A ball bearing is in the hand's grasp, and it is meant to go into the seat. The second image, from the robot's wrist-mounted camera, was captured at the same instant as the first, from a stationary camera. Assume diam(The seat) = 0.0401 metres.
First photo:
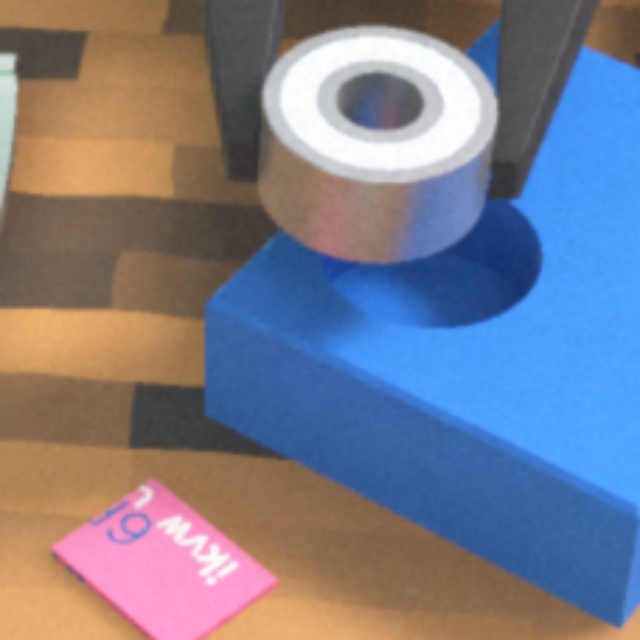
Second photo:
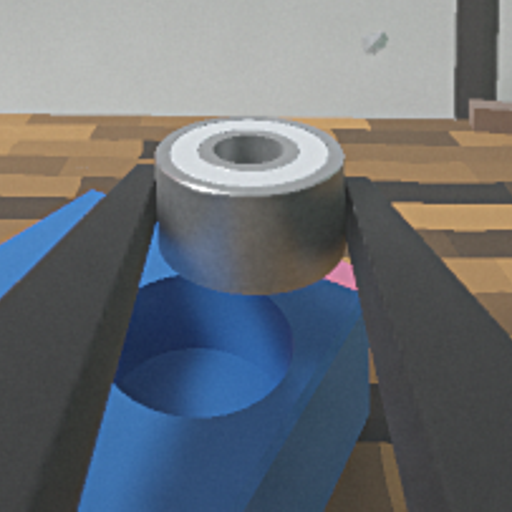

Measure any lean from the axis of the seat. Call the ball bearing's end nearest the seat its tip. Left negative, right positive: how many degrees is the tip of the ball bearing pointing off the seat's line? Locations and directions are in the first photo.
-2°
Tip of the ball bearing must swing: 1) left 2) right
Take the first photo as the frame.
2
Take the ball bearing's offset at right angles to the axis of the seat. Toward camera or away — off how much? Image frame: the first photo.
4.6 mm toward the camera.
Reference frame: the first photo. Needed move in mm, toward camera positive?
-4.6 mm
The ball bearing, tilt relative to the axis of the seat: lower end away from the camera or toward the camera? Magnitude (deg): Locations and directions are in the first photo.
Away, 1°
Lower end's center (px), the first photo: [371, 182]
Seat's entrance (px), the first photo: [430, 250]
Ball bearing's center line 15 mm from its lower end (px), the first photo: [378, 117]
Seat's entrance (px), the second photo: [196, 334]
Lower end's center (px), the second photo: [250, 235]
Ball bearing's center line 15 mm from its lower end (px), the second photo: [248, 165]
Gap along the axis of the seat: 19.1 mm
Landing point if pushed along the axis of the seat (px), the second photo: [250, 321]
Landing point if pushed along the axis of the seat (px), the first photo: [366, 263]
